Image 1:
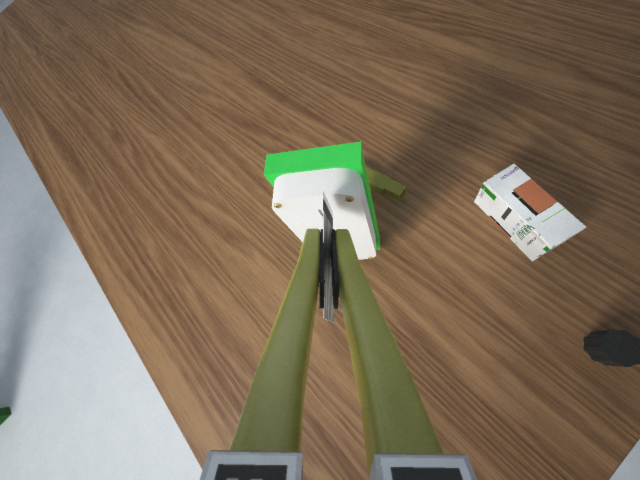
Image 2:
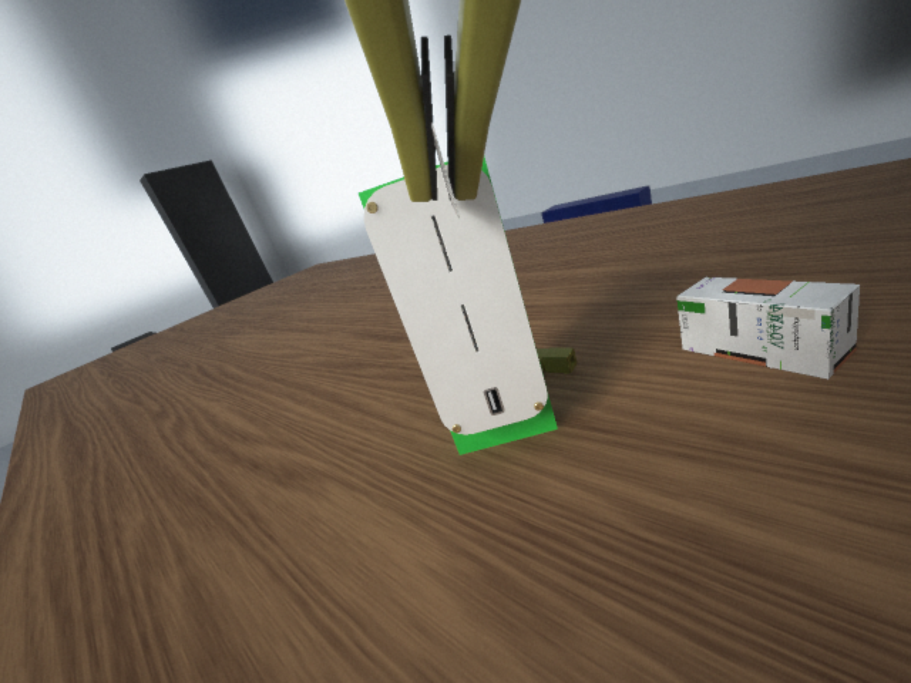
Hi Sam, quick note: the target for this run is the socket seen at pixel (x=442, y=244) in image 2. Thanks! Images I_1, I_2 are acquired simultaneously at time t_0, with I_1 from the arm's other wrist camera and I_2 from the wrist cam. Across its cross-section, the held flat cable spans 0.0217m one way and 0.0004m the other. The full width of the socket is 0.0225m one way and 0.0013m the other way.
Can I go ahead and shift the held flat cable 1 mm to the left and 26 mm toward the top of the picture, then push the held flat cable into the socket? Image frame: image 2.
Not yet. That move goes the wrong way. Tilt the held flat cable's back end 2° to the left, pivoting on its tip. Shift the held flat cable 1 mm to the left and 26 mm toward the bottom of the picture. Then guide it straight in.
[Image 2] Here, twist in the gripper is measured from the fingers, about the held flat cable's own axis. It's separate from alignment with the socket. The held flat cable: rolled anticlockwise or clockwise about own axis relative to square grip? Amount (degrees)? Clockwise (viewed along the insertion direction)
Anticlockwise, 14°
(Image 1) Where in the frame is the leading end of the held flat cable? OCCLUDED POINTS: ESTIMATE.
[328, 202]
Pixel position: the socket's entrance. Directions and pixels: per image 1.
[324, 217]
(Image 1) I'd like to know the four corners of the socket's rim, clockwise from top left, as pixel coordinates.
[318, 209], [320, 209], [329, 225], [327, 225]
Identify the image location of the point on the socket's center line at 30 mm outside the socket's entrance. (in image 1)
[322, 266]
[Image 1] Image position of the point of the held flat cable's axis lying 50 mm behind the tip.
[328, 301]
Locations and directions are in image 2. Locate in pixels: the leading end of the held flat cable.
[443, 173]
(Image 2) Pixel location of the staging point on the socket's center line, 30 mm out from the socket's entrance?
[440, 259]
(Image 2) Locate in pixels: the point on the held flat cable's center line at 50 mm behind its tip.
[445, 173]
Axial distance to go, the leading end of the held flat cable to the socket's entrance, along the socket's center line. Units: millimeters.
3 mm
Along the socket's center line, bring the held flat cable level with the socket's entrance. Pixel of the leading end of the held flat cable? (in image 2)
[443, 173]
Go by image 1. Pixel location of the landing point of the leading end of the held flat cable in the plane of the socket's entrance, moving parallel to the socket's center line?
[328, 197]
